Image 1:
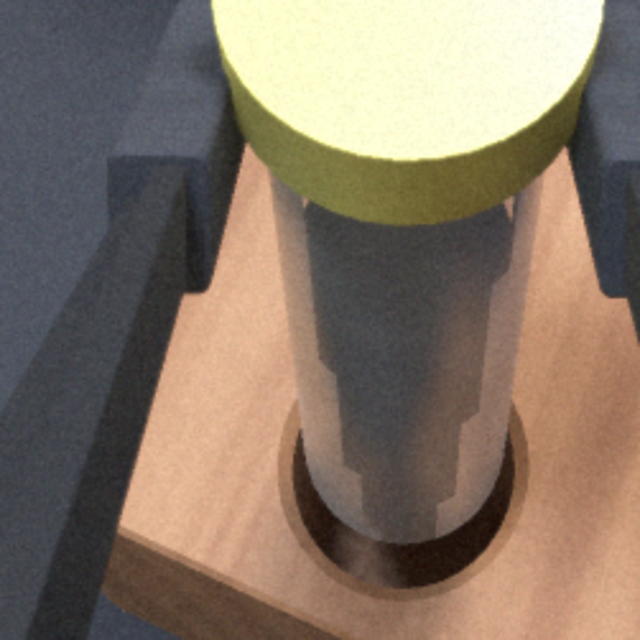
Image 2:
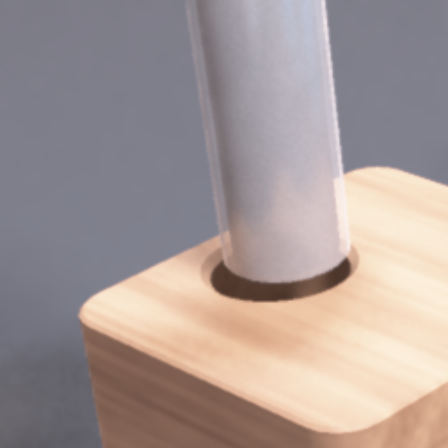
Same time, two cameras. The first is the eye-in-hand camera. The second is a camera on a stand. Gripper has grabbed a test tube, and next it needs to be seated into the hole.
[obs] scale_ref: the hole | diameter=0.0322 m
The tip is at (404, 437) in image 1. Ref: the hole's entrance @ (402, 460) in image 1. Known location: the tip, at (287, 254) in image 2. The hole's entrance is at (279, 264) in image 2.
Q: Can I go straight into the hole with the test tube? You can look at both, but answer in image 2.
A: Not yet. Move the test tube 1.9 mm left and 1.3 mm farther from the camera. Then guide it straight in.

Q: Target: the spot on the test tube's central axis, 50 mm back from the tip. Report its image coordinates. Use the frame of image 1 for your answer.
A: (405, 292)

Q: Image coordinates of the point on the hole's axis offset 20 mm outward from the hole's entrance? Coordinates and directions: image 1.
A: (397, 411)

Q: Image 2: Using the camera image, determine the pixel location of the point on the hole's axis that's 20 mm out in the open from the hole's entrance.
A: (270, 183)

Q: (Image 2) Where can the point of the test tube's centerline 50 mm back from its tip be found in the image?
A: (260, 44)

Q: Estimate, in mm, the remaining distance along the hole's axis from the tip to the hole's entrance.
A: 2.9 mm

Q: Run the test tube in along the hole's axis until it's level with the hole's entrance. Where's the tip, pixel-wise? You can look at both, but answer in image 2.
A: (288, 266)

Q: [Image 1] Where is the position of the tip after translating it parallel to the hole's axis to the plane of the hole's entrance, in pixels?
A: (404, 443)

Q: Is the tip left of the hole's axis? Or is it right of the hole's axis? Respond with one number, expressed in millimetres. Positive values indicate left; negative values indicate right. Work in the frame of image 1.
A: -0.5
